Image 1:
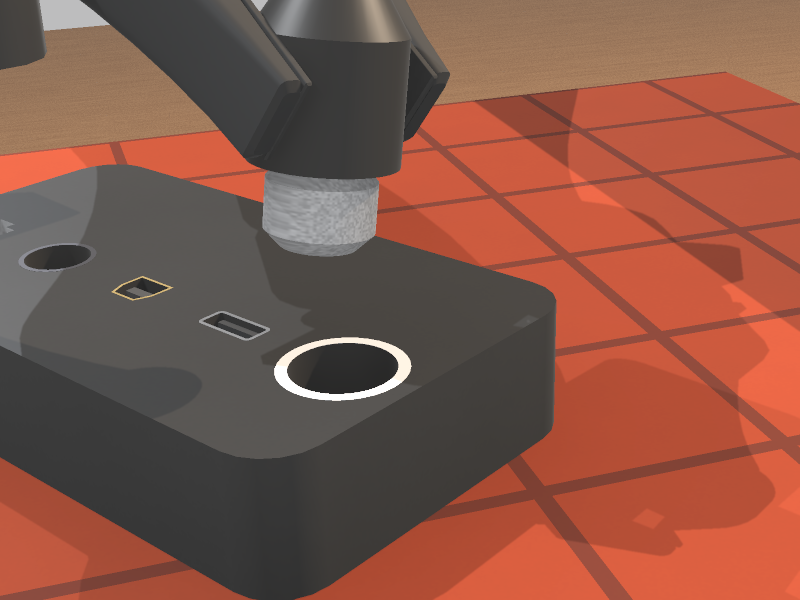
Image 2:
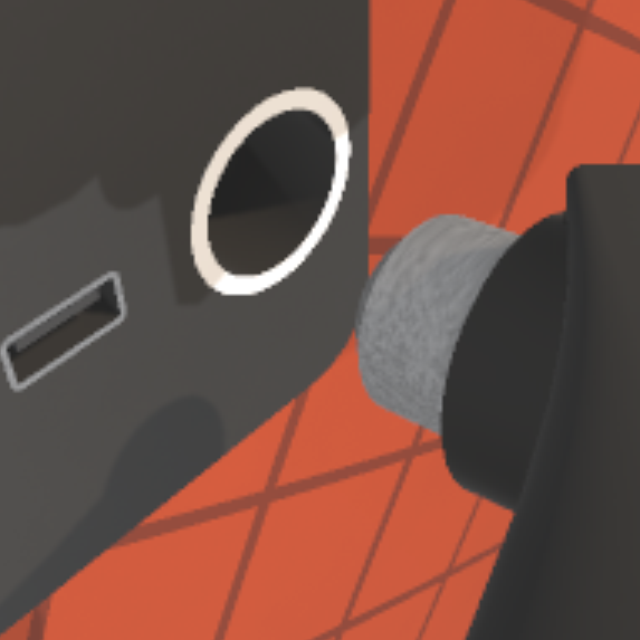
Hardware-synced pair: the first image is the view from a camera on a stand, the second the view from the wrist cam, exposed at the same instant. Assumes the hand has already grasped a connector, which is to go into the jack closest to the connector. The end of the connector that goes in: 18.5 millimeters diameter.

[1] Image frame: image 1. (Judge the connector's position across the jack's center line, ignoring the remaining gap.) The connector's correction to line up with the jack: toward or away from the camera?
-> Toward
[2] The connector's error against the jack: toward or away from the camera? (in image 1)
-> Away
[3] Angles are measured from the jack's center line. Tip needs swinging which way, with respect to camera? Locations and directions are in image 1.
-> Away from the camera.
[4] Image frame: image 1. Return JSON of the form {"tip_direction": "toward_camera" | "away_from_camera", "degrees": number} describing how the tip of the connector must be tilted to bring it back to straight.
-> {"tip_direction": "away_from_camera", "degrees": 6}
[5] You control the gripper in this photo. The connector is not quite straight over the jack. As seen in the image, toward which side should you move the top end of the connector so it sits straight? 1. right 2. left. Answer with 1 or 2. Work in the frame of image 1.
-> 2
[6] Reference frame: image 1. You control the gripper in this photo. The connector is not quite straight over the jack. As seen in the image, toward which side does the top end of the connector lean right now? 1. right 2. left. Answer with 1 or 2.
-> 1
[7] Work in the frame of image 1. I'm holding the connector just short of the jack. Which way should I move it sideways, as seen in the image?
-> Right.
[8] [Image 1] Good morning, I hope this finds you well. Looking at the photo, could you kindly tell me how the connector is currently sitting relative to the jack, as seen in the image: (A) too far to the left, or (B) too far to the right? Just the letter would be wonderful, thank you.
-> A
